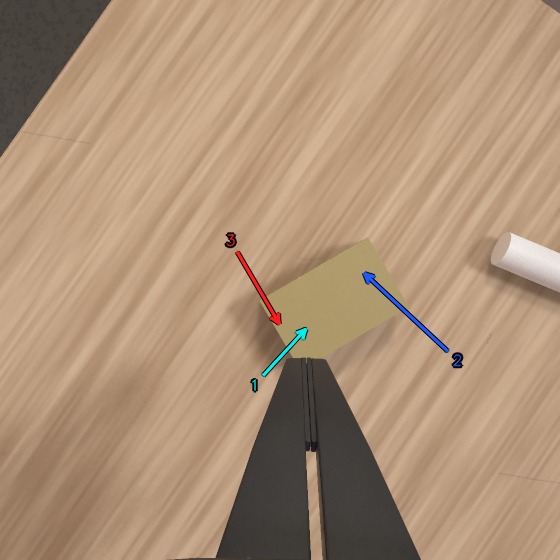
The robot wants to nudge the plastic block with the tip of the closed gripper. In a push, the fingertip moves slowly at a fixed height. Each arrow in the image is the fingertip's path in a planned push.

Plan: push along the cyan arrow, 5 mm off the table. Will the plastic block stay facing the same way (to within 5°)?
Yes.
